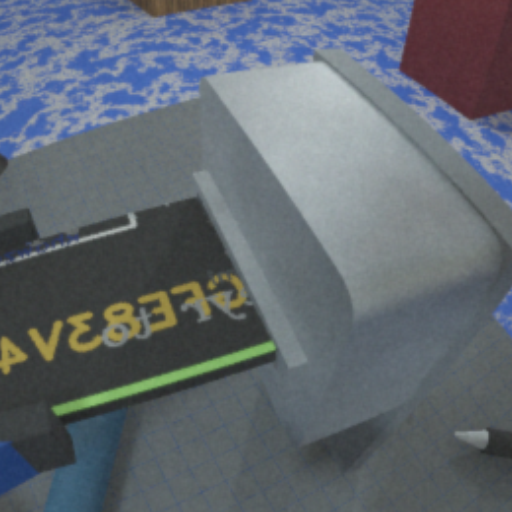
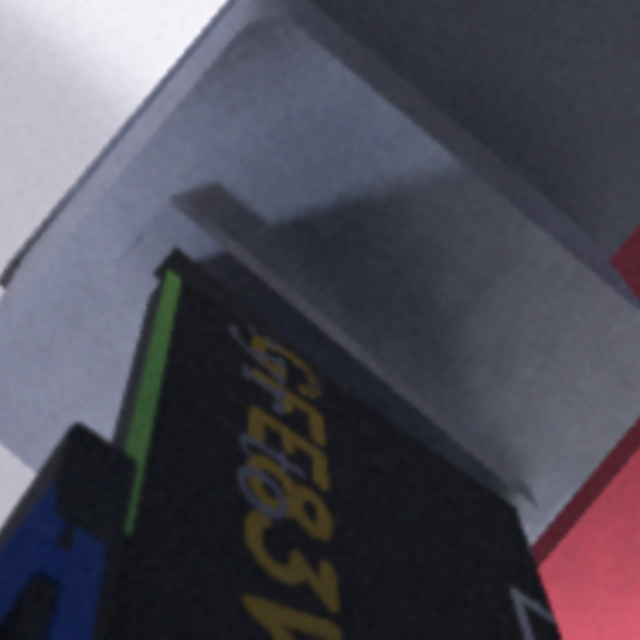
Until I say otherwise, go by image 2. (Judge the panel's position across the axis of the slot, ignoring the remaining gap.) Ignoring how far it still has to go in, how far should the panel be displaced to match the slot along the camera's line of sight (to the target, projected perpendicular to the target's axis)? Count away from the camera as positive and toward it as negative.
-1.0 mm
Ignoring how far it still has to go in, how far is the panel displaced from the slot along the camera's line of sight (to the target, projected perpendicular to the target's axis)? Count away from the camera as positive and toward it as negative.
+1.0 mm
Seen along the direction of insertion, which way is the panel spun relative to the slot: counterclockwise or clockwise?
It's spun counterclockwise.
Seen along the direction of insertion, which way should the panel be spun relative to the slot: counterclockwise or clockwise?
It should be spun clockwise.
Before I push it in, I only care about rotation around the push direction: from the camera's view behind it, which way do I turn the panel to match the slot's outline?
Clockwise
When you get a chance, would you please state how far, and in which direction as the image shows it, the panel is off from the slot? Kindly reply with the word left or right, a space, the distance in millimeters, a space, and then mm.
right 0.8 mm
